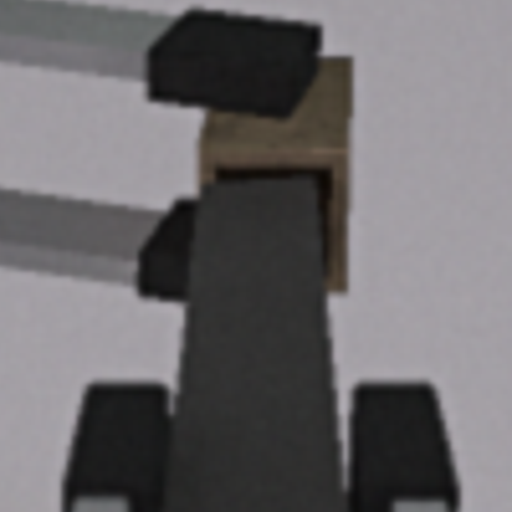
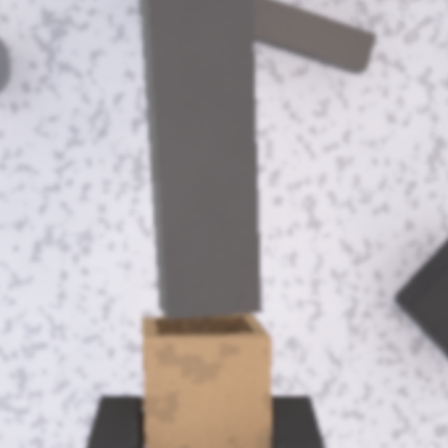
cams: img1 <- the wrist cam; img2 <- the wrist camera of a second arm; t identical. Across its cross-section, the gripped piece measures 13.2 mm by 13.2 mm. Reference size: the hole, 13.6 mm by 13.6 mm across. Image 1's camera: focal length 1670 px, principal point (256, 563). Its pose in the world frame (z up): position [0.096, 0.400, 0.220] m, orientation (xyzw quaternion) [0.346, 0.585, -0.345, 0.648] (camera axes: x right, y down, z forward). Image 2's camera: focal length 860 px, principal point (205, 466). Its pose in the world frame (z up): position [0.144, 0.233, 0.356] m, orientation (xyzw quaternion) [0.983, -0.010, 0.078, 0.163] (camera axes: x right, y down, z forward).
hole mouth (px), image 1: (272, 223)
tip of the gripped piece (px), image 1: (260, 235)
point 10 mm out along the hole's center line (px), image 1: (268, 253)
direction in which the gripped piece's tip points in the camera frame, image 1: [0.00, -0.48, 0.88]
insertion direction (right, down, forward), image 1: [0.06, -0.51, 0.86]
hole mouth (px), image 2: (202, 325)
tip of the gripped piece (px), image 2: (208, 310)
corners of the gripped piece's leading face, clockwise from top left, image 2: (158, 308), (245, 303), (262, 312), (167, 319)
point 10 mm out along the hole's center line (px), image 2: (201, 254)
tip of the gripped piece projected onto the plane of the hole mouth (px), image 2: (208, 326)
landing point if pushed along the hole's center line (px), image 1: (261, 229)

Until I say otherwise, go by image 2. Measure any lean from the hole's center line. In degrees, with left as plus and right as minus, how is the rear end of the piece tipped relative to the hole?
+2°

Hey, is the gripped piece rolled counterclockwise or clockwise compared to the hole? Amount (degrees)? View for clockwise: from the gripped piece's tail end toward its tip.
counterclockwise, 3°

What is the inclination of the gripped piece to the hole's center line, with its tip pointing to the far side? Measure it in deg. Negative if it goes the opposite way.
-3

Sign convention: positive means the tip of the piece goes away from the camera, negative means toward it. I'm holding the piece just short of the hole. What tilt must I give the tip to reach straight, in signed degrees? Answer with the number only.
3
